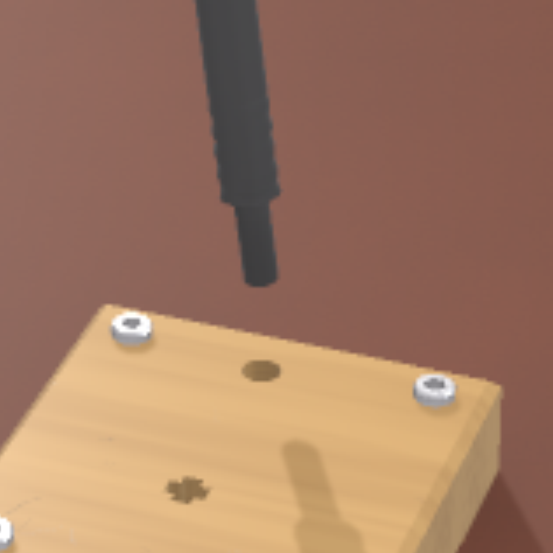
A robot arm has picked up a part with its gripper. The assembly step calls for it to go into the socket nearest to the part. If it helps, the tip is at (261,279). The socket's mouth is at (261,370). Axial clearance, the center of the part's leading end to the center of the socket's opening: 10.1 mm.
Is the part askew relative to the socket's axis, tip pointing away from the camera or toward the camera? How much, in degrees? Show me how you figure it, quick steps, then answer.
If it were straight, the part would be seen about 58° from end-on
It's seen about 63° from end-on
Its top leans 63 - 58 = 5° away from the camera, so its tip points toward the camera
=> 5° toward

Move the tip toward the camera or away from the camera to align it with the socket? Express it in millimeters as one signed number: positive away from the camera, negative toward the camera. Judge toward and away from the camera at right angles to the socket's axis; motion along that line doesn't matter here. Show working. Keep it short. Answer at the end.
Tip at (261,279), socket at (261,370)
Gap along the axis ≈ 10.1 mm
Pushed straight in, it lands at (260,363)
Its miss has a component of 7.3 px away from the camera
Scale that way ≈ 5.44 px/mm
Offset = 7.3 / 5.44 = 1.3 mm
=> -1.3

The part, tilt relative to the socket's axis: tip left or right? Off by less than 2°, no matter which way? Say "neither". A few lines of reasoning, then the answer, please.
Tip at (261,279)
20 mm back along its center line: (238,100)
If it were straight, that would be at (262,107)
The difference has a component of 24.3 px left
At about 10.07 px/mm, that's 24.3 / 10.07 = 2.4 mm
Its top leans asin(2.4 / 20) = 7° that way, so its tip points right
=> Right

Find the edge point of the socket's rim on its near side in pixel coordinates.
(261,381)

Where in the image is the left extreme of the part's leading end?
(243,281)

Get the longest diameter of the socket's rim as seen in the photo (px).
40

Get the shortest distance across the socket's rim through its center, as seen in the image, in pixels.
22

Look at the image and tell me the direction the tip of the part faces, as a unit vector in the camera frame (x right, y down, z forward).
[0.13, 0.93, 0.34]

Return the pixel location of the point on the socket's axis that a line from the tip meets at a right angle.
(261,286)

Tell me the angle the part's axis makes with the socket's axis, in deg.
9
